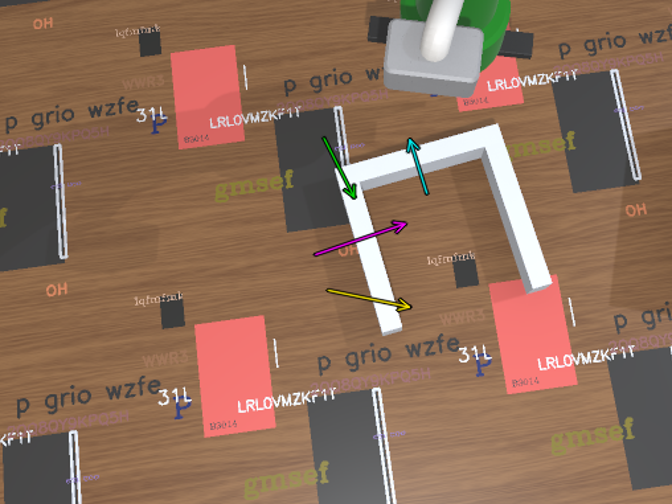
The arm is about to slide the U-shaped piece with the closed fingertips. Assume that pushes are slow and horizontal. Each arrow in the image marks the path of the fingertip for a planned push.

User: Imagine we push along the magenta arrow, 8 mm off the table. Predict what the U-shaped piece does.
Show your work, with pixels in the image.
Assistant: The push goes from (315, 254) to (404, 223).
In the image, it goes mostly right.
The center of mass is at (434, 209).
The push's line passes through the center of mass.
Pushing right, through the center of mass, slides it with almost no turn.
Answer: It slides along with almost no turn.
